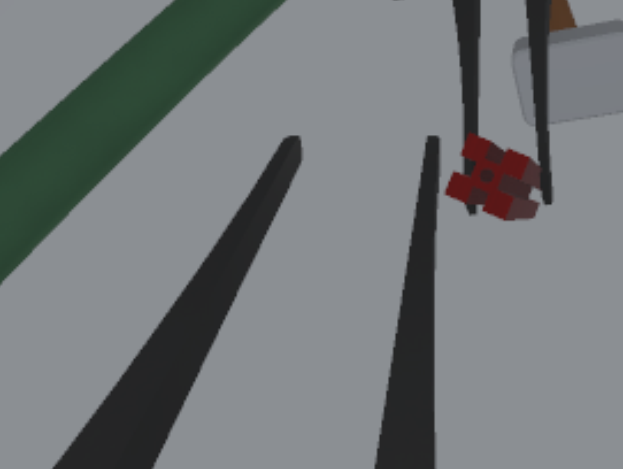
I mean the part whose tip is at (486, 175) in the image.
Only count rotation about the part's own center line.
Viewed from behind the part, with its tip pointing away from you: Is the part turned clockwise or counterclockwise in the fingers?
counterclockwise
